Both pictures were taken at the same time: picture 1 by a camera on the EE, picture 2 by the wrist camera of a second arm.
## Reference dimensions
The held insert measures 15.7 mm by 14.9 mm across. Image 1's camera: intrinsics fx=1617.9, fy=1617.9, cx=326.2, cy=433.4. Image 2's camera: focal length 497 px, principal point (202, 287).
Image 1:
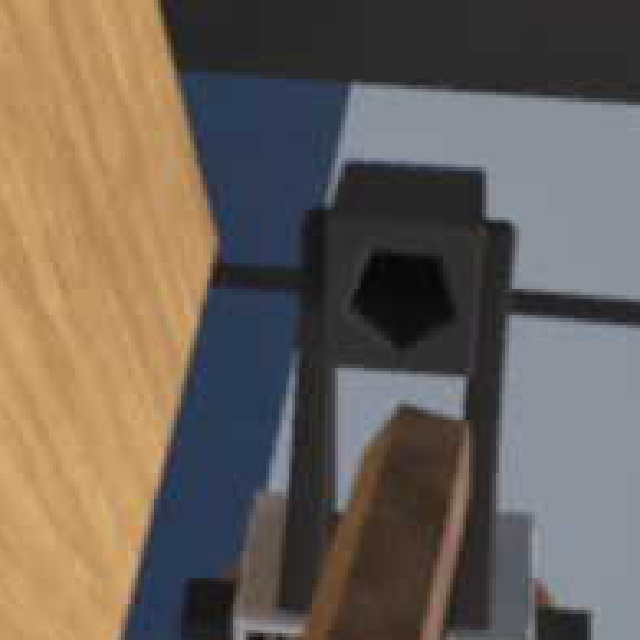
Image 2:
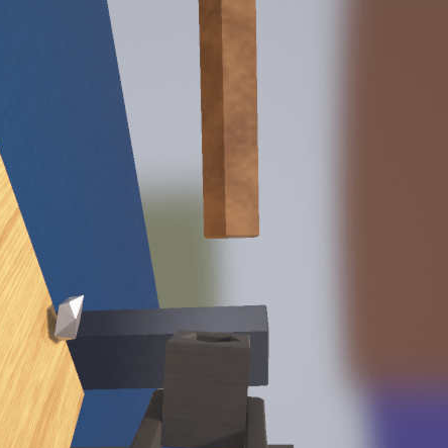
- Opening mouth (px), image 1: (400, 298)
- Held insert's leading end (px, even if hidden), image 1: (422, 451)
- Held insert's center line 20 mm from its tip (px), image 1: (403, 521)
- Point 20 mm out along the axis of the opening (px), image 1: (393, 346)
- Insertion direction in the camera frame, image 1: [0.09, -0.42, 0.90]
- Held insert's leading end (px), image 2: (233, 237)
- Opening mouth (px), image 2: (211, 337)
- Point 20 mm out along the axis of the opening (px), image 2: (214, 272)
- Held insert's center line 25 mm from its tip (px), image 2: (231, 147)
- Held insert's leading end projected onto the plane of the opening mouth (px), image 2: (226, 344)
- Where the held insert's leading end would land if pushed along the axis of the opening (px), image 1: (429, 369)

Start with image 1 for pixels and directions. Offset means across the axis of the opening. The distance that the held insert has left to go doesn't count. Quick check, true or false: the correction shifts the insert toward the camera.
True

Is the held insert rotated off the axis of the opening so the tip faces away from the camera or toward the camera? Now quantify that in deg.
2° toward

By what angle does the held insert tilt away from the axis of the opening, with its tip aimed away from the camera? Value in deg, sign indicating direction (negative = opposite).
-2

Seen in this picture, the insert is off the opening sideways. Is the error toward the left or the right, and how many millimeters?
Toward the right, 5.7 mm

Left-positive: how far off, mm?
-5.7 mm

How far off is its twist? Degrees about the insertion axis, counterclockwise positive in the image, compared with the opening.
-12

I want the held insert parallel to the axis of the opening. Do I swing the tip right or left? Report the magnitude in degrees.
4° left
